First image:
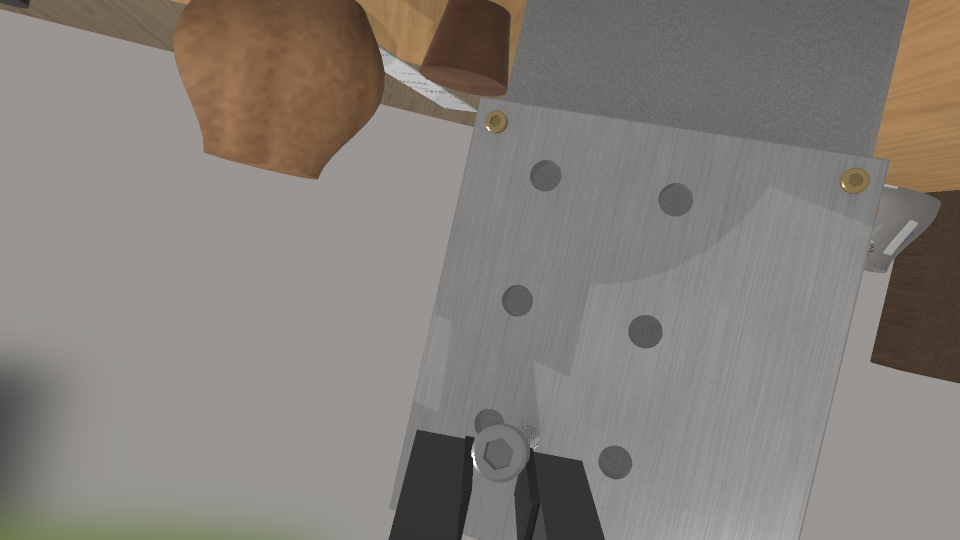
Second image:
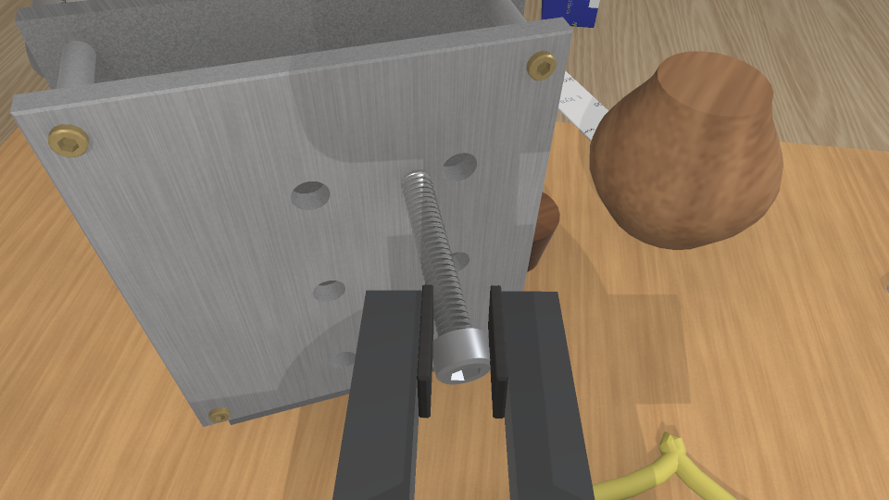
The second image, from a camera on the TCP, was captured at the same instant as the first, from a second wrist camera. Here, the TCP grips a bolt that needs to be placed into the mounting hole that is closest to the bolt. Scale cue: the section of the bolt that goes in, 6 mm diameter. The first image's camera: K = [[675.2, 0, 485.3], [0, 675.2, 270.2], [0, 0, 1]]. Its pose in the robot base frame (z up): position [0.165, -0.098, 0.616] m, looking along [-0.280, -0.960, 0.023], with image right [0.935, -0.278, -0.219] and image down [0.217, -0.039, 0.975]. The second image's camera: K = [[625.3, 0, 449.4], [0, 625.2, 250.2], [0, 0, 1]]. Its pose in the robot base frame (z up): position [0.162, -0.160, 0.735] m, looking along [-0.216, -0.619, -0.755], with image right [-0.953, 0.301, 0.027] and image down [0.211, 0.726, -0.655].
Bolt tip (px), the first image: [526, 438]
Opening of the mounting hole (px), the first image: [489, 424]
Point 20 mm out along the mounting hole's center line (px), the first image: [462, 442]
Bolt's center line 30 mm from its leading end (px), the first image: [506, 449]
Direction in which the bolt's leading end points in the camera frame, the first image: [0.18, 0.17, 0.97]
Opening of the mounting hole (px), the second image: [459, 167]
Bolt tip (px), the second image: [415, 181]
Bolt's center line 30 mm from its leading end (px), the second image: [452, 320]
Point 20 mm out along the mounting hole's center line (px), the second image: [495, 241]
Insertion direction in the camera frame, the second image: [-0.30, -0.73, 0.62]
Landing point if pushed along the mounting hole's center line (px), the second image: [413, 176]
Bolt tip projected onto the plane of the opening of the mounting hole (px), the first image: [527, 436]
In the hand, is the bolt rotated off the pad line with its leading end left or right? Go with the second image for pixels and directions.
Left
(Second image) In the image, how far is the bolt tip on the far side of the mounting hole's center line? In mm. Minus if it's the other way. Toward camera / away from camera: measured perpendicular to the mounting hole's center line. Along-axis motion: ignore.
-3.0
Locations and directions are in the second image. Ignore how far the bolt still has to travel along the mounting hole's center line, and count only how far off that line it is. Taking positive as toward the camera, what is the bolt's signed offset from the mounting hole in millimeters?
+3.0 mm
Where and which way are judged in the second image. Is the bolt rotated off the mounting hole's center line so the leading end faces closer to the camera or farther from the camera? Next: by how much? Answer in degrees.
Closer, 7 degrees
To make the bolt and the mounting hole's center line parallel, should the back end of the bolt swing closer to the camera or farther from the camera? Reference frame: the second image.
Closer
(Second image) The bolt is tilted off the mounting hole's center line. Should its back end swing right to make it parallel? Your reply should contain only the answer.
Yes
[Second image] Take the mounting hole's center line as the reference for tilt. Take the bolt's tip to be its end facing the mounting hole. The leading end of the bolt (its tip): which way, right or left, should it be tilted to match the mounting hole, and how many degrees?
Left, 6°
